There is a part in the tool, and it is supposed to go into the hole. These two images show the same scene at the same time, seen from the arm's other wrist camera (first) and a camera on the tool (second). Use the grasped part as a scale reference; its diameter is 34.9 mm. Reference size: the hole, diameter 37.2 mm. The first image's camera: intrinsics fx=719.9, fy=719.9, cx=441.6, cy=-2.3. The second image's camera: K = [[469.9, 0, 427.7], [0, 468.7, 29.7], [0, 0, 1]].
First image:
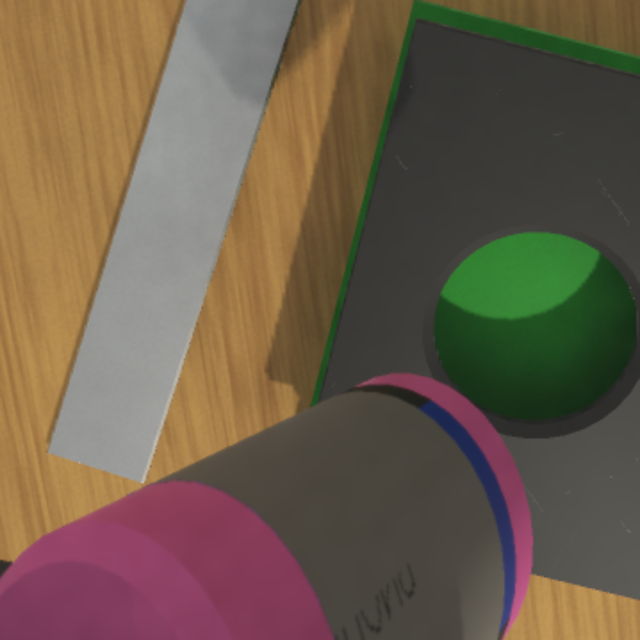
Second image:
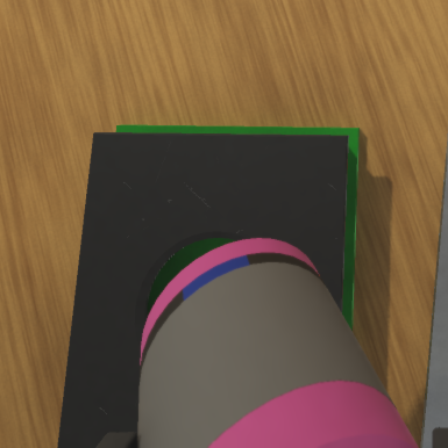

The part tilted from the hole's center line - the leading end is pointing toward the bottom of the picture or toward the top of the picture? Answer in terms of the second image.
up

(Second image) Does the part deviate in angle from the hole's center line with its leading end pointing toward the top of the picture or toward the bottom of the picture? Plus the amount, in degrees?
12 degrees up

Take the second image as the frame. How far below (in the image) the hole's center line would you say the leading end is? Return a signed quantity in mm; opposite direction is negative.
-11.7
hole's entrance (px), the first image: (536,333)
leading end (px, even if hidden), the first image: (417,507)
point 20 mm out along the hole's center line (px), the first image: (552,409)
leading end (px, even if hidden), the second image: (237,315)
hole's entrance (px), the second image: (211,310)
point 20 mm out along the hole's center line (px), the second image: (173,349)
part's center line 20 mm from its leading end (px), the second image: (255,384)
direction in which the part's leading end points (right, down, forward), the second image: [-0.51, -0.08, 0.86]
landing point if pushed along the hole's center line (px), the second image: (279,264)
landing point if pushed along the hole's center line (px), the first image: (425,369)
